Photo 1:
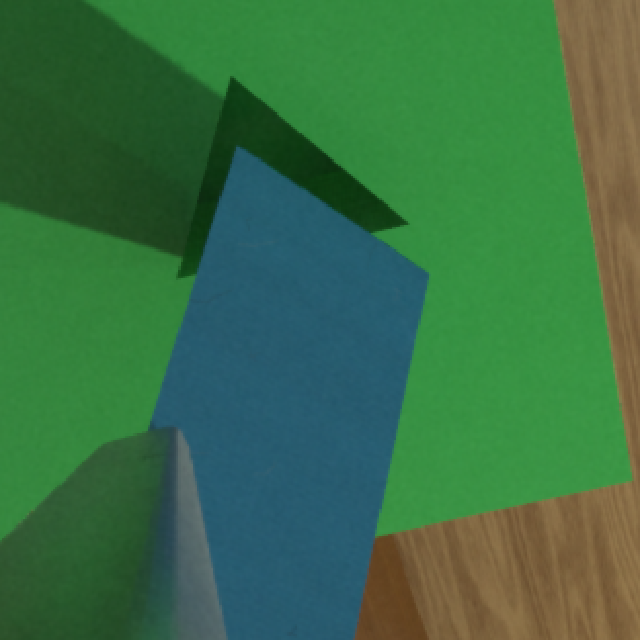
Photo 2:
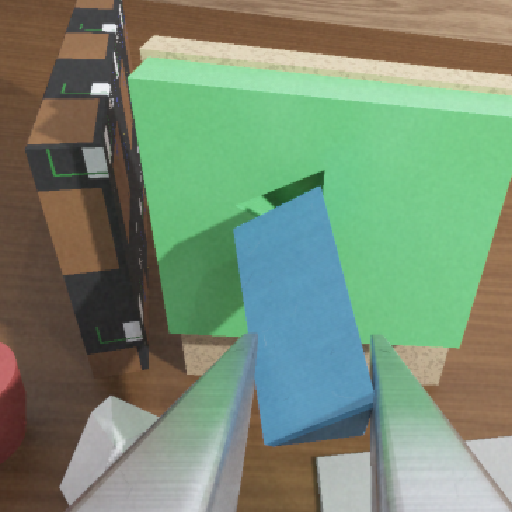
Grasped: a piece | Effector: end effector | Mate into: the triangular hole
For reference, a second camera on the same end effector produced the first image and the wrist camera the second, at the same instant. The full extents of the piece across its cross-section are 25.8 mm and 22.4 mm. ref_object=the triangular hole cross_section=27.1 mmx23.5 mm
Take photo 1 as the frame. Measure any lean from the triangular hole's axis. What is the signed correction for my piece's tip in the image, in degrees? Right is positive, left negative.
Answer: -15°
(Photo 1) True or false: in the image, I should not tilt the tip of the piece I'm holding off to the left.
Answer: False
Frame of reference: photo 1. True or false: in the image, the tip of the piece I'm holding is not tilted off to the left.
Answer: True
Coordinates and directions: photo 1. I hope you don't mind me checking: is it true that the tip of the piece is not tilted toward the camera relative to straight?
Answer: No
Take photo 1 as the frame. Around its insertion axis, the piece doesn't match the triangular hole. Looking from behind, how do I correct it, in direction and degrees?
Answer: Clockwise by 4°
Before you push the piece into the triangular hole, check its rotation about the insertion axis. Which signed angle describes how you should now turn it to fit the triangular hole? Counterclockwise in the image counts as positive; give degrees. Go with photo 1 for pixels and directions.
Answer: -4°
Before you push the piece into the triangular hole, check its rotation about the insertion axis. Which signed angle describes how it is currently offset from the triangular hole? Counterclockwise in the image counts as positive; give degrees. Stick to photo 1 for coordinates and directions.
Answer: +4°
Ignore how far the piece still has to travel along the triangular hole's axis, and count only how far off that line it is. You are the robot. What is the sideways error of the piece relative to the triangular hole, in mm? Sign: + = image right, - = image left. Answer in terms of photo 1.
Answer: +2.0 mm
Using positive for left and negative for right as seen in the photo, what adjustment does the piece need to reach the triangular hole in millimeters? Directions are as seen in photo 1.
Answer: +2.0 mm
